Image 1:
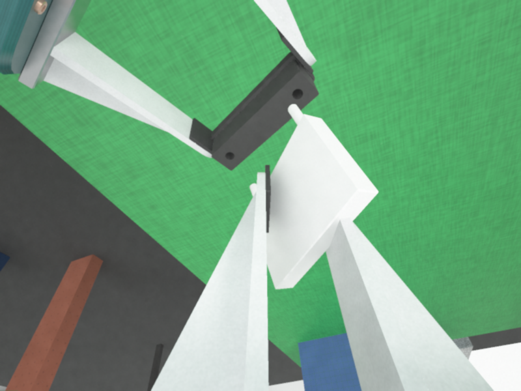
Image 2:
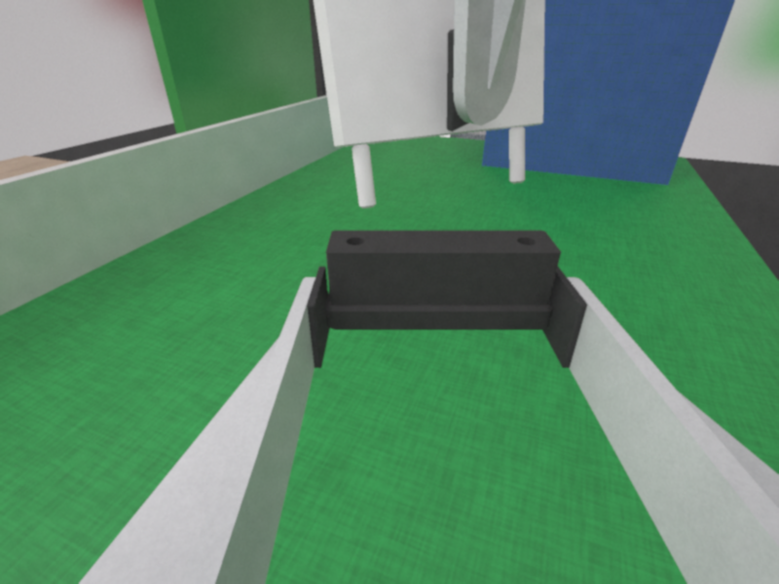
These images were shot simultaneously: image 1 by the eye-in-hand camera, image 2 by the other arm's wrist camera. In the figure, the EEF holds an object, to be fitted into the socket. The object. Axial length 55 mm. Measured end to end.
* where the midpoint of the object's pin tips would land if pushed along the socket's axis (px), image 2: (444, 229)
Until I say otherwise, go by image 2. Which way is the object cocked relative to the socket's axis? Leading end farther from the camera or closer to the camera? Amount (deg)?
12° closer
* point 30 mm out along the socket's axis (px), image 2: (449, 122)
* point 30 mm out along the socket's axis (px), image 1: (265, 165)
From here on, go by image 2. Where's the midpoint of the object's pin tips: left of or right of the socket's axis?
right
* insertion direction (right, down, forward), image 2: [0.00, 0.85, 0.53]
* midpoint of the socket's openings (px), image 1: (261, 127)
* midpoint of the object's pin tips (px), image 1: (270, 150)
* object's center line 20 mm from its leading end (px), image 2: (442, 113)
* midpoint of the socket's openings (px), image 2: (440, 241)
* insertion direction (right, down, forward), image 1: [-0.05, -0.69, 0.73]
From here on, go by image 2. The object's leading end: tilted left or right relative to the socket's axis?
right
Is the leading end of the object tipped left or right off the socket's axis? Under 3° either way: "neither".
right
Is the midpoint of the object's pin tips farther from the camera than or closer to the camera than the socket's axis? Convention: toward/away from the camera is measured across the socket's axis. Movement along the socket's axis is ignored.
farther
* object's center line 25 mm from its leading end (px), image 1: (288, 187)
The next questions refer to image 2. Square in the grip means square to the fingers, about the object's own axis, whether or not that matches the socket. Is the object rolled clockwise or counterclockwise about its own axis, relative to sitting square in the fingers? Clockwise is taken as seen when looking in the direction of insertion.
clockwise
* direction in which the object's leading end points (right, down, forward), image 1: [-0.28, -0.71, 0.64]
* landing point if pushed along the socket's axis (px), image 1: (268, 139)
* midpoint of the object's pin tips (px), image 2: (447, 194)
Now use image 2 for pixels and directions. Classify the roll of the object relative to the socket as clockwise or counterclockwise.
counterclockwise
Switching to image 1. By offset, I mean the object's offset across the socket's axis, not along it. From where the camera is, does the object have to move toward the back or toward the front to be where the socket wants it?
front
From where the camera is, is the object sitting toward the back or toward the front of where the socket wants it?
back
